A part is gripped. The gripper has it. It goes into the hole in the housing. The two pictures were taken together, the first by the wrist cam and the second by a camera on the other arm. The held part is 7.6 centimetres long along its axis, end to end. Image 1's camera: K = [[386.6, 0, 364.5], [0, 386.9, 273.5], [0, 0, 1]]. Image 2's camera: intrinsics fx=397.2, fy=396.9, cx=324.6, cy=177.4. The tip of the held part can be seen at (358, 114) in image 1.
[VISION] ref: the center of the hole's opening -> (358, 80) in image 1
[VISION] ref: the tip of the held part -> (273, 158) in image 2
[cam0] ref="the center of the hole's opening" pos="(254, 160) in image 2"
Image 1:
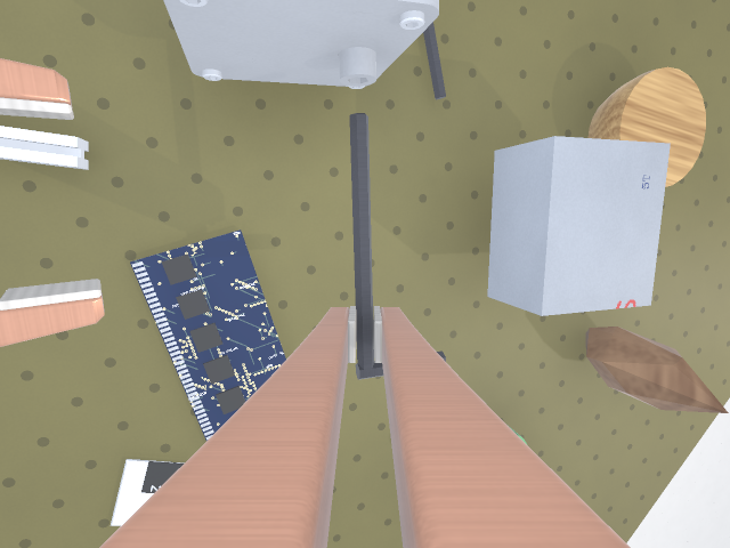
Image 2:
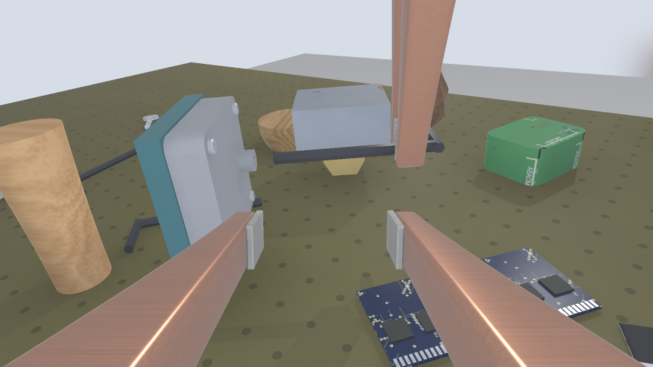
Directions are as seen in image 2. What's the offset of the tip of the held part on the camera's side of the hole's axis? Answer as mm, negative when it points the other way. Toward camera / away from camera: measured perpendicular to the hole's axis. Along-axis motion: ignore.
0.0
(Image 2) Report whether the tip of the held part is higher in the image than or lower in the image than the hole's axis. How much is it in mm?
0.0 mm
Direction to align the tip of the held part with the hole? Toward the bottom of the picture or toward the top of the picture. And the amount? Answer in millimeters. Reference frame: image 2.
0.0 mm
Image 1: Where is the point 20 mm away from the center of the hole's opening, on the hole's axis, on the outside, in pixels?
(360, 158)
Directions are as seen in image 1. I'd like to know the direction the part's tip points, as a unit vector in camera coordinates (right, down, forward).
[-0.03, -0.99, -0.17]
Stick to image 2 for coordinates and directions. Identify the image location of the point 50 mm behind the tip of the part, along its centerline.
(385, 149)
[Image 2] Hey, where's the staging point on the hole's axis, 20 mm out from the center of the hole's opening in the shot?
(299, 156)
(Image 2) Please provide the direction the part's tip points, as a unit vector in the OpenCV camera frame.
[-1.00, 0.08, 0.02]
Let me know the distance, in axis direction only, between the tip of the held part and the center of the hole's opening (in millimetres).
8.6 mm
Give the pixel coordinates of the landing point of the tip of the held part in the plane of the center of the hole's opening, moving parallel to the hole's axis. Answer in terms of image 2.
(254, 160)
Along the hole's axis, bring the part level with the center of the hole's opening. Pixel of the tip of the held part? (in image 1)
(357, 80)
